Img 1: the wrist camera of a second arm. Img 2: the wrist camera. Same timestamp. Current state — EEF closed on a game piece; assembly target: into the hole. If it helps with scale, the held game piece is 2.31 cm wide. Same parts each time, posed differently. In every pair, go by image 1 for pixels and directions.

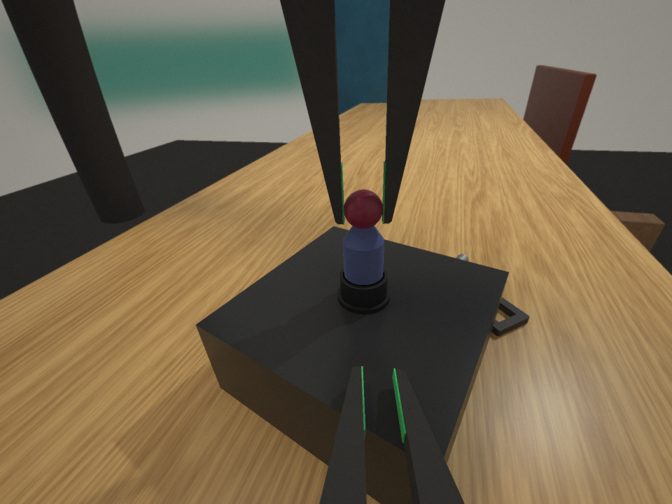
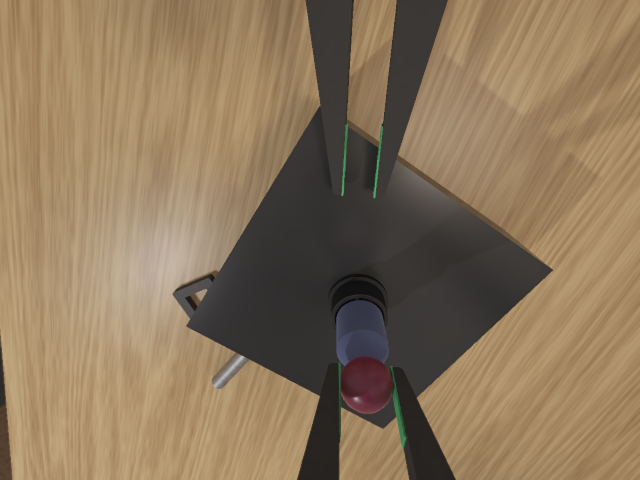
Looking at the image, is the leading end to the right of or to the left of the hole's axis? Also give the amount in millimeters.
0.0 mm
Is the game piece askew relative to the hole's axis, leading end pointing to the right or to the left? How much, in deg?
0 degrees
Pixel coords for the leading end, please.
[363, 273]
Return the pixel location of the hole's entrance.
[363, 274]
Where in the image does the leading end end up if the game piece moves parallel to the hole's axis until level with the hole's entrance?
[363, 274]

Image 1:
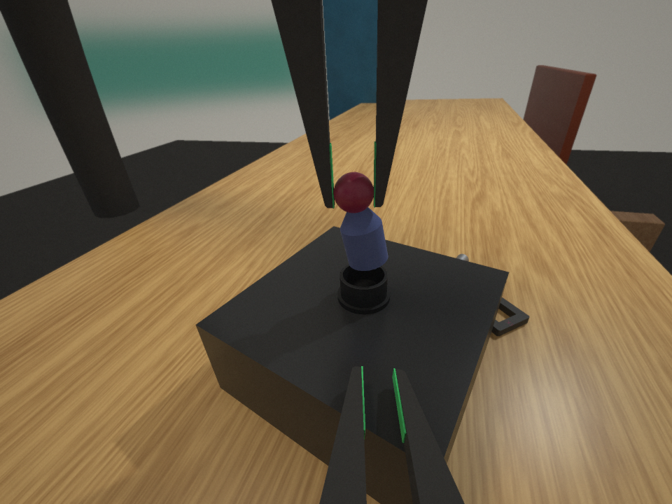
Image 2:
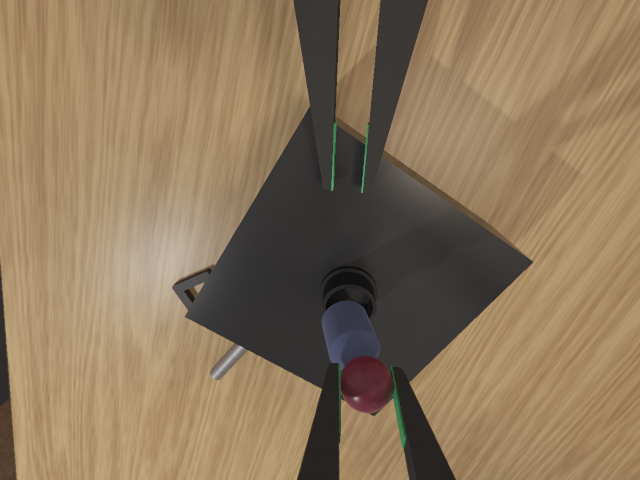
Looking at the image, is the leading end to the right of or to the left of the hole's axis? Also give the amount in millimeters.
right, 2.8 mm
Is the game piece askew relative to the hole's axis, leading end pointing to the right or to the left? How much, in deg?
right, 10 degrees
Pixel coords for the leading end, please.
[368, 259]
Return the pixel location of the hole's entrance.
[363, 274]
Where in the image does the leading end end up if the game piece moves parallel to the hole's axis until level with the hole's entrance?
[368, 274]

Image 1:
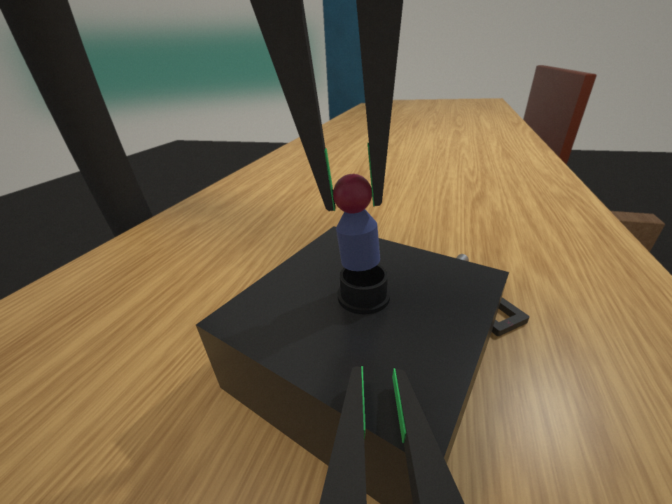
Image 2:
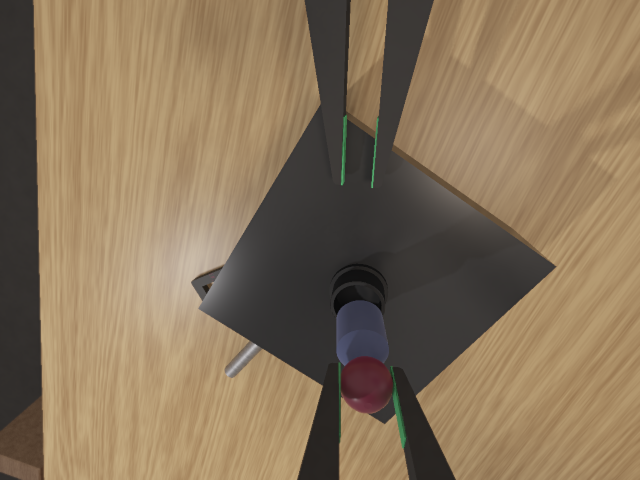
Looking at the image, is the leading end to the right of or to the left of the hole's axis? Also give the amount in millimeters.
left, 1.6 mm
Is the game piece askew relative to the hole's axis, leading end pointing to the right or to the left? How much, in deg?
right, 5 degrees
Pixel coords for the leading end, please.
[360, 261]
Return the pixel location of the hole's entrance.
[363, 274]
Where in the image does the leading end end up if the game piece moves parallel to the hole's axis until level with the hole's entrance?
[360, 271]
